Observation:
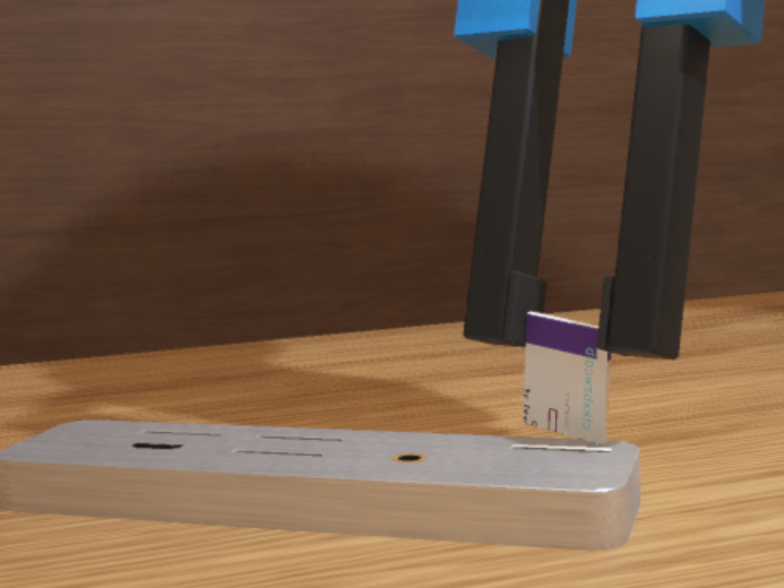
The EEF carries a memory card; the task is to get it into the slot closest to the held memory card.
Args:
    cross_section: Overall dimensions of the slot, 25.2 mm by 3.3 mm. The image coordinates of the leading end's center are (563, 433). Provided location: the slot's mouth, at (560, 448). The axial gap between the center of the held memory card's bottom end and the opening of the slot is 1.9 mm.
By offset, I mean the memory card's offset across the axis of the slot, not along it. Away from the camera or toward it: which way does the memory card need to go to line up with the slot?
toward

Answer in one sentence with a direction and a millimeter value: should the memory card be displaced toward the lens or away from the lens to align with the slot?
It should be displaced 9.3 mm toward the lens.

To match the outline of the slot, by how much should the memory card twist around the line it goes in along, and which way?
Anticlockwise, 19.5°.

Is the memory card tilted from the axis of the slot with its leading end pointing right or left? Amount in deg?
left, 3.5 deg

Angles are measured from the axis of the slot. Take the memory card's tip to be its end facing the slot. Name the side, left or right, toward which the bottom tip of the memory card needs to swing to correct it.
right

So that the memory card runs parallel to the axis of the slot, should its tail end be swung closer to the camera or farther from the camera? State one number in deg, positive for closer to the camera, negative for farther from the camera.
-9.9

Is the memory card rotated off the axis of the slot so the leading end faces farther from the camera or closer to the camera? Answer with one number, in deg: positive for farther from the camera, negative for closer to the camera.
+9.9

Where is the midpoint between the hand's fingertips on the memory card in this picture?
(566, 348)

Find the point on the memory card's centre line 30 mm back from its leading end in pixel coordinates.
(568, 328)

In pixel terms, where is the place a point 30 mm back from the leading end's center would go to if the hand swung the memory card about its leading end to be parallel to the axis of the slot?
(561, 323)

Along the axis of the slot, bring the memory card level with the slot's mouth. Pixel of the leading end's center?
(564, 439)
